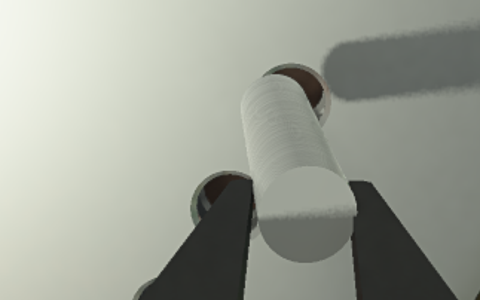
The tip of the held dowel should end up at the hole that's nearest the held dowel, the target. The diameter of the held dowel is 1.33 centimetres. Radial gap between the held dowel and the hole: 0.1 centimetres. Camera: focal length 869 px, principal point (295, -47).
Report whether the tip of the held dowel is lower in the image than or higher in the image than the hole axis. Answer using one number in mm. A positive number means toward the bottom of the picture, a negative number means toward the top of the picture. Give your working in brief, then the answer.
Tip at (274, 107), hole at (291, 102)
Gap along the axis ≈ 22.4 mm
Pushed straight in, it lands at (277, 82)
Its miss has a component of 19.9 px toward the top of the picture
Scale that way ≈ 4.42 px/mm
Offset = 19.9 / 4.42 = 4.5 mm
Final answer: -4.5
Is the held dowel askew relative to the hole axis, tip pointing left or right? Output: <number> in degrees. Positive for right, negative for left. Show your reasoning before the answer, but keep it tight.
Tip at (274, 107)
50 mm back along its center line: (302, 198)
If it were straight, that would be at (262, 196)
The difference has a component of 40.1 px right
At about 7.15 px/mm, that's 40.1 / 7.15 = 5.6 mm
Its rear end leans asin(5.6 / 50) = 6° that way, so its tip points left
Final answer: -6
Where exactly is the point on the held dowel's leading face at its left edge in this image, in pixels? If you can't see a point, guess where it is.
(240, 108)
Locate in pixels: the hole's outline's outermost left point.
(257, 102)
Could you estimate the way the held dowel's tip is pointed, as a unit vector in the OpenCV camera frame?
[-0.10, -0.08, 0.99]
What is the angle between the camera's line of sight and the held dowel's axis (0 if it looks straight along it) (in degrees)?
15°
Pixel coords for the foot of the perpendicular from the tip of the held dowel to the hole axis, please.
(290, 129)
